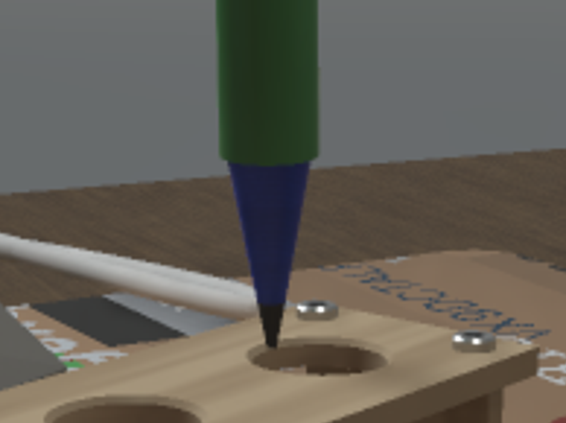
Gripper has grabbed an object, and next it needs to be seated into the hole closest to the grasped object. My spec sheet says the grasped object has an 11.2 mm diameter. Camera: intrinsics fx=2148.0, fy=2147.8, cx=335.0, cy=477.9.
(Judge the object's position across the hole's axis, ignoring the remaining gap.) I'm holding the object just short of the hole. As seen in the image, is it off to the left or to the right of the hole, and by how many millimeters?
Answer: To the left, 5.6 mm
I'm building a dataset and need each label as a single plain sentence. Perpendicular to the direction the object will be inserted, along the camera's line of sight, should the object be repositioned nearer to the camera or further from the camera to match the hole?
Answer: It should be repositioned nearer to the camera.
